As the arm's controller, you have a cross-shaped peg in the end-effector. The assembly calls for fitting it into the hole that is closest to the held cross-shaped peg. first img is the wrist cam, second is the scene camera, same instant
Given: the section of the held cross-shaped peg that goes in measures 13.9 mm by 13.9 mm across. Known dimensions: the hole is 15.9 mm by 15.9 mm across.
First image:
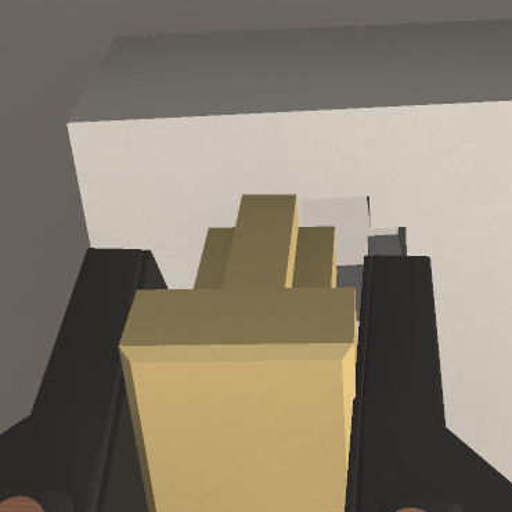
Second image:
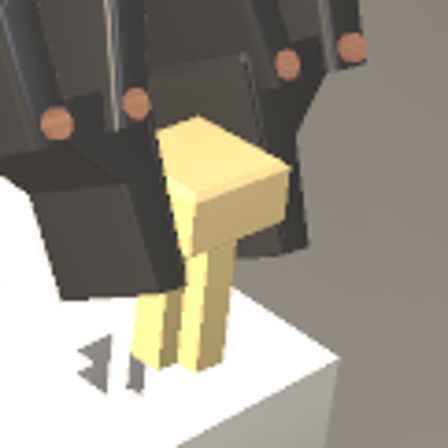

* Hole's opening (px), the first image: (338, 262)
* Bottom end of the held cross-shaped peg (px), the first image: (273, 250)
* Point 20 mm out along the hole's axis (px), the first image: (344, 347)
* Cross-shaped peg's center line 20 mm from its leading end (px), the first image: (258, 351)
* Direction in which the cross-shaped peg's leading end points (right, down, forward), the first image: [-0.05, -0.58, 0.82]
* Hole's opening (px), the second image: (130, 366)
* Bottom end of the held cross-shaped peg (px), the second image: (177, 348)
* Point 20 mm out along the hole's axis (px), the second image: (142, 261)
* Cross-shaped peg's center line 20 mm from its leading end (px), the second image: (189, 236)
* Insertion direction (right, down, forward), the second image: [-0.06, 0.80, 0.60]
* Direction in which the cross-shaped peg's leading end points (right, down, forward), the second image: [-0.05, 0.85, 0.52]
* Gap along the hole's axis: 2 mm
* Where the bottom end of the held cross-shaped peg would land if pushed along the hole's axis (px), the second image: (176, 358)
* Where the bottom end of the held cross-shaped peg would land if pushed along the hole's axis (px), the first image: (274, 243)
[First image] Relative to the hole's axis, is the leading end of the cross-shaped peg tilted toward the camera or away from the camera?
Toward
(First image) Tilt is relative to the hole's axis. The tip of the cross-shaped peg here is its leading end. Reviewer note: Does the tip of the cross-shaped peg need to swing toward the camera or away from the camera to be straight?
The tip needs to swing 5° away from the camera.
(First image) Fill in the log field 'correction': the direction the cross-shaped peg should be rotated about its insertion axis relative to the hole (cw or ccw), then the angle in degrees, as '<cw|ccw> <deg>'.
ccw 2
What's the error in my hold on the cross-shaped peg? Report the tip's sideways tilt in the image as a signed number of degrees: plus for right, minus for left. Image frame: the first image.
3°
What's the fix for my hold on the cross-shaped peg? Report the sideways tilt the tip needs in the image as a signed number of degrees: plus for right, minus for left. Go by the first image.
-3°
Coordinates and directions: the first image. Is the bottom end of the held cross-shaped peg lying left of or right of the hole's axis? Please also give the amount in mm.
Left, 7 mm
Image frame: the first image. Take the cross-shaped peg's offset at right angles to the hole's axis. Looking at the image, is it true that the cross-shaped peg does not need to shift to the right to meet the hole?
No
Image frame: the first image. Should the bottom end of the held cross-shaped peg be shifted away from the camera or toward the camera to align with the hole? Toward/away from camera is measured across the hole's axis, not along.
Away
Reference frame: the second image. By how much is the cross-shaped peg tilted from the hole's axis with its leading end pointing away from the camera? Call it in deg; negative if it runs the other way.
-6
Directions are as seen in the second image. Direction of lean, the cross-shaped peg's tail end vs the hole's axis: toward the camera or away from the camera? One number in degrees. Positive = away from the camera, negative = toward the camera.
6
